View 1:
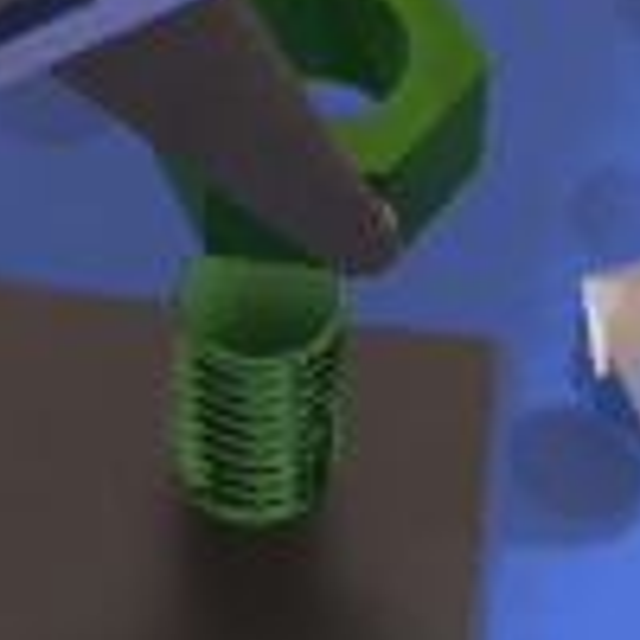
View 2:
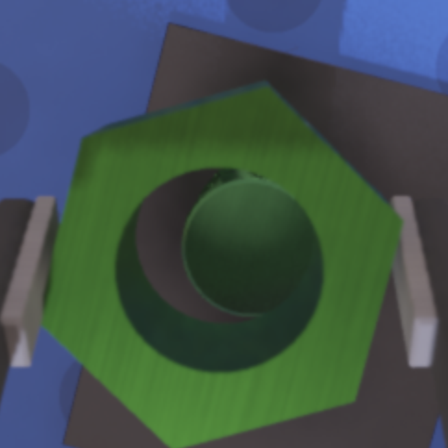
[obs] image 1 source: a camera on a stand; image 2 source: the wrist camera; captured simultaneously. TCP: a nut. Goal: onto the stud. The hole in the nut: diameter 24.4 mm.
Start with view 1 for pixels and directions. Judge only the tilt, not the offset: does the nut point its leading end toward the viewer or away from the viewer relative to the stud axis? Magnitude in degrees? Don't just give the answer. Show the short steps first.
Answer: Leading end at (310,150)
20 mm back along its center line: (314,48)
If it were straight, that would be at (316,44)
The difference has a component of 4.0 px toward the viewer
At about 5.77 px/mm, that's 4.0 / 5.77 = 0.7 mm
Its back end leans asin(0.7 / 20) = 2° that way, so its leading end points away from the viewer
So: 2 degrees away
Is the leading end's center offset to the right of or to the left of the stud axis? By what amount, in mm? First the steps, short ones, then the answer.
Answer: Leading end at (310,150), stud at (259,294)
Gap along the axis ≈ 25.2 mm
Pushed straight on, it lands at (304,274)
Its miss has a component of 44.7 px to the right
Scale that way ≈ 7.4 px/mm
Offset = 44.7 / 7.4 = 6.0 mm
So: 6.0 mm right
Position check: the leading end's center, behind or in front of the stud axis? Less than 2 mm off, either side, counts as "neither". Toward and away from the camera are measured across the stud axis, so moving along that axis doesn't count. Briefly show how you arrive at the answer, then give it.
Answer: Leading end at (310,150), stud at (259,294)
Gap along the axis ≈ 25.2 mm
Pushed straight on, it lands at (304,274)
Its miss has a component of 22.0 px away from the viewer
Scale that way ≈ 5.8 px/mm
Offset = 22.0 / 5.8 = 3.8 mm
So: behind
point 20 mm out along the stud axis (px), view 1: (262,196)
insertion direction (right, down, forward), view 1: [-0.02, 0.75, 0.66]
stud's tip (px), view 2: (251,248)
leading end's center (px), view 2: (224,236)
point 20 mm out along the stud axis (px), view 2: (246,275)
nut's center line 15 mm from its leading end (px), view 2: (221,260)
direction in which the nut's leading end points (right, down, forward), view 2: [0.00, -0.08, 1.00]
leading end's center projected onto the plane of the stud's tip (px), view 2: (234,208)
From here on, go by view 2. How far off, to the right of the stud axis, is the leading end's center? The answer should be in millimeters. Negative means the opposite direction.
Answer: -2.7
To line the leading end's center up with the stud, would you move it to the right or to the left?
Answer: right
